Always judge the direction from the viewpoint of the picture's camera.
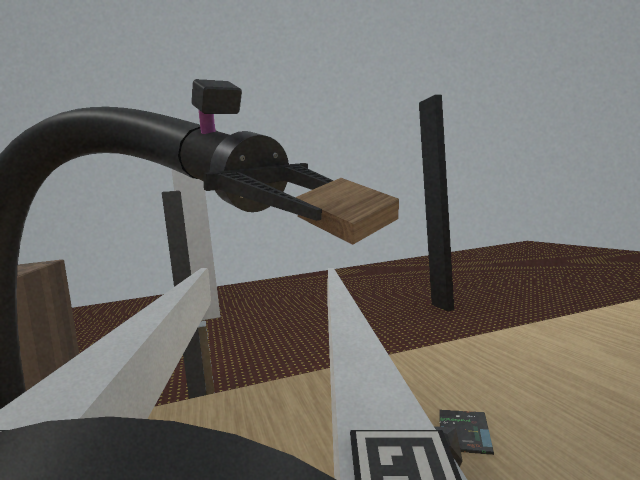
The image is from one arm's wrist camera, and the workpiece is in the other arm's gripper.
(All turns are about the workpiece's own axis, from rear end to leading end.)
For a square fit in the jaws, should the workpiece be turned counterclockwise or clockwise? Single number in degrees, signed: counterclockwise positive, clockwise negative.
-13
